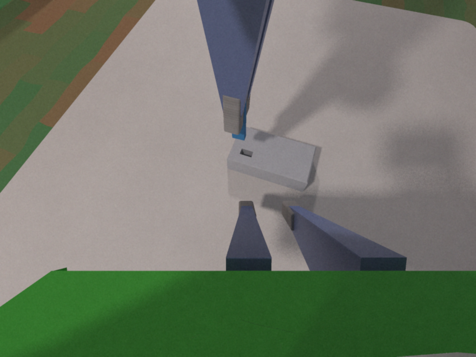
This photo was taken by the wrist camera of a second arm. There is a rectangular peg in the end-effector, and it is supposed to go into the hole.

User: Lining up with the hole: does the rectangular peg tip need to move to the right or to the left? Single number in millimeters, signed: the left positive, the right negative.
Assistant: -7
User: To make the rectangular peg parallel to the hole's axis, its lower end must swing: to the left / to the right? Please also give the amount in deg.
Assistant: Hard to tell from this view: somewhere between 14° left and 26° right. A closer look or another angle would help.
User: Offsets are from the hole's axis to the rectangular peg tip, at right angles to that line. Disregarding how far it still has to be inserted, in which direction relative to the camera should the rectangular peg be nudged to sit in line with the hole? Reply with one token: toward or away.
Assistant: away
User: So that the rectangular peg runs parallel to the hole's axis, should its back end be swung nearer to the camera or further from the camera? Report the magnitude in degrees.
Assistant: Unclear from this view: probably between 26° nearer and 14° further. A closer look or another angle would help.
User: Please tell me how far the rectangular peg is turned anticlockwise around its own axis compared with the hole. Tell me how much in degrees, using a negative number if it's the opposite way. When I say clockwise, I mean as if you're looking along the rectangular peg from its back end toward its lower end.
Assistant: 2
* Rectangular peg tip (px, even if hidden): [239, 137]
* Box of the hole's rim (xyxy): [239, 148, 253, 157]
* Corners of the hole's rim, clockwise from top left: [241, 148], [253, 151], [251, 157], [239, 153]
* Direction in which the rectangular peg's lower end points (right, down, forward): [0.02, 0.45, 0.89]
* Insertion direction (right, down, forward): [-0.01, 0.45, 0.89]
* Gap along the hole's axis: 30 mm
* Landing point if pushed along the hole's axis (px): [238, 157]
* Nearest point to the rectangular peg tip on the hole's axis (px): [248, 132]
